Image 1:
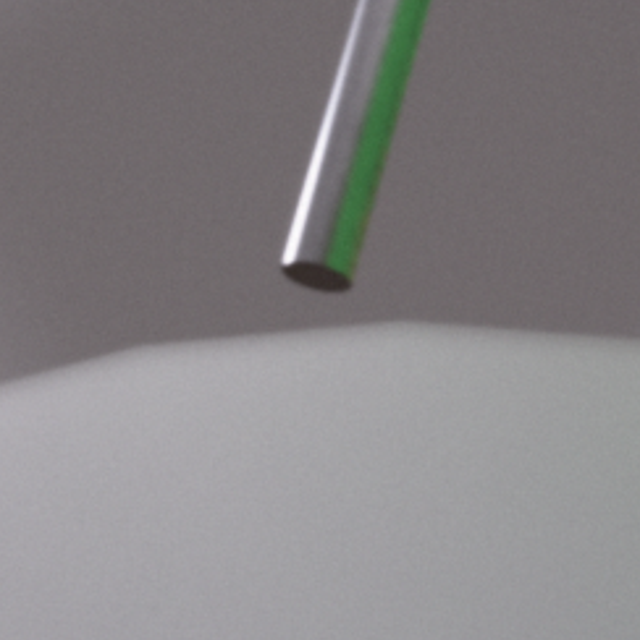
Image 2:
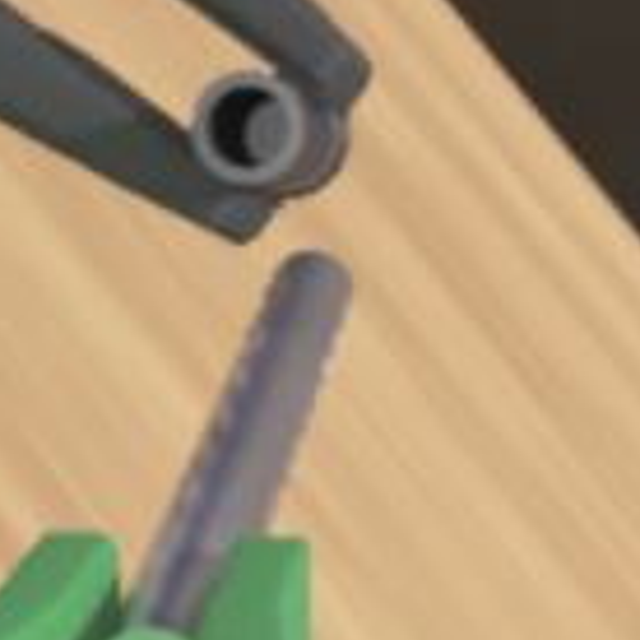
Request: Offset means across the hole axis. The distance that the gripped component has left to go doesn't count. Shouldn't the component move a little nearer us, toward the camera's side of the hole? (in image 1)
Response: Yes
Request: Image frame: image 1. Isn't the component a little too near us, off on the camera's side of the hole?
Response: No
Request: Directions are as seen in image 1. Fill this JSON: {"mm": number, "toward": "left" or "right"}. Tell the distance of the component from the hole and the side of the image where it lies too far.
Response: {"mm": 6.8, "toward": "right"}
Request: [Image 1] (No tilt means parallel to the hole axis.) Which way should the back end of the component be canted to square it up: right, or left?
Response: It should be canted left.
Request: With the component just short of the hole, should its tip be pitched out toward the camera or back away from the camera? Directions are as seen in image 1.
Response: Back away from the camera
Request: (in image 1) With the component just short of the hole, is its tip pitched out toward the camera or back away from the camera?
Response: Out toward the camera
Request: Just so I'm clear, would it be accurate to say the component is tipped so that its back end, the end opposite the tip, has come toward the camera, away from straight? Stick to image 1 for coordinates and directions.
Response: No
